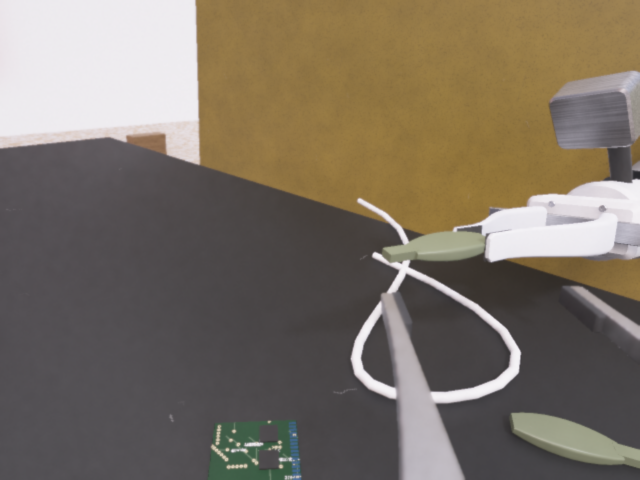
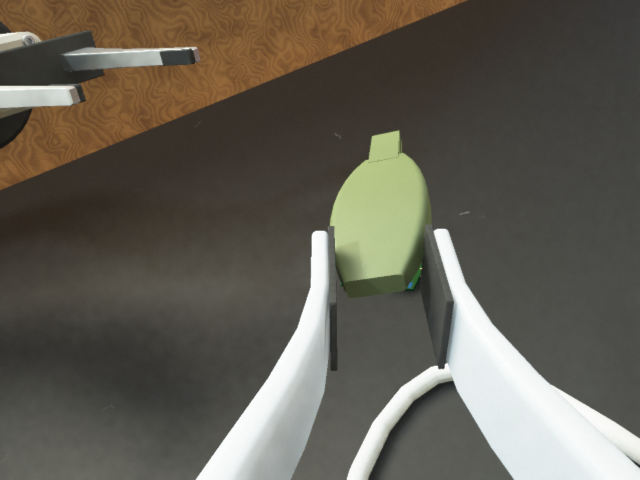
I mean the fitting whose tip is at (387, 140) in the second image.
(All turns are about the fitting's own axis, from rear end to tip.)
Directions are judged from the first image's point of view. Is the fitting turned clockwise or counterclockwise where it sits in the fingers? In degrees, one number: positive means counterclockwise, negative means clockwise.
-14
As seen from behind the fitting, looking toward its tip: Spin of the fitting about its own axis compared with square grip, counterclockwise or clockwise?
counterclockwise
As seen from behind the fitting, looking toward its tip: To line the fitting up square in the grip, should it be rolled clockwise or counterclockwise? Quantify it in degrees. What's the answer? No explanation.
14 degrees clockwise
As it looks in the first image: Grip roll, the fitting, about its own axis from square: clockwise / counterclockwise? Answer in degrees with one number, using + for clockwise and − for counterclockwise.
14
